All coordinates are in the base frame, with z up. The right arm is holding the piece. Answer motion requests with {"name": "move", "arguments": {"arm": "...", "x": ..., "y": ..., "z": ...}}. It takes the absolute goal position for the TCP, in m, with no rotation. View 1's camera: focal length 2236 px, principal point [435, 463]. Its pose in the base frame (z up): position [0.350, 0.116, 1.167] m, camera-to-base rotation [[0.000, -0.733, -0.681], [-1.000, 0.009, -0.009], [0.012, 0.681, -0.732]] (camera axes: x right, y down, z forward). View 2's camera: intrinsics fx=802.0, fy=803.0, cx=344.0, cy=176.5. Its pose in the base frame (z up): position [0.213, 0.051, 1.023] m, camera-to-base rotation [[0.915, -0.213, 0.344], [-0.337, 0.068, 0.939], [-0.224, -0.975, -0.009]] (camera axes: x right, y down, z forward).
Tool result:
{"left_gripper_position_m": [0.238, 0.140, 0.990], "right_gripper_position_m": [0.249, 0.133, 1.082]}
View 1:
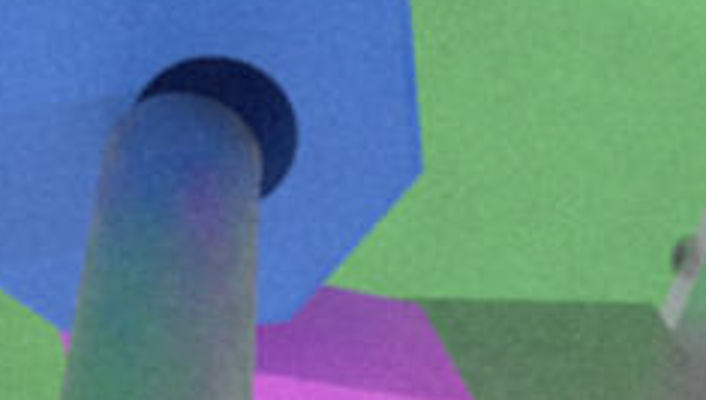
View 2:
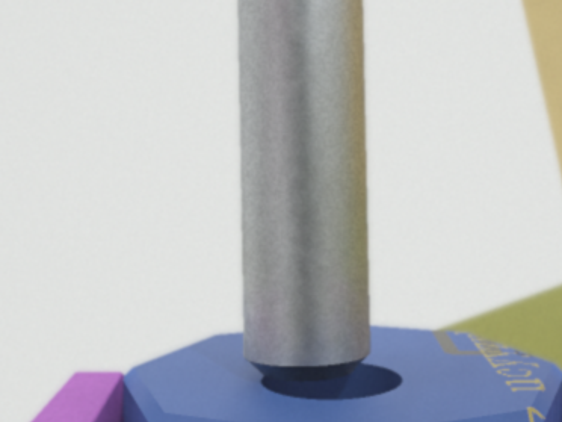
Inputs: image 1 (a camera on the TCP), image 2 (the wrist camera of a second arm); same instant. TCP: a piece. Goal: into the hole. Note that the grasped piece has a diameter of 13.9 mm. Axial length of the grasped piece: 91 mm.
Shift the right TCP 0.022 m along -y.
{"name": "move", "arguments": {"arm": "right", "x": 0.249, "y": 0.111, "z": 1.082}}

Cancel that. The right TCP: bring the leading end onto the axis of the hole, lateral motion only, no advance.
{"name": "move", "arguments": {"arm": "right", "x": 0.251, "y": 0.130, "z": 1.081}}
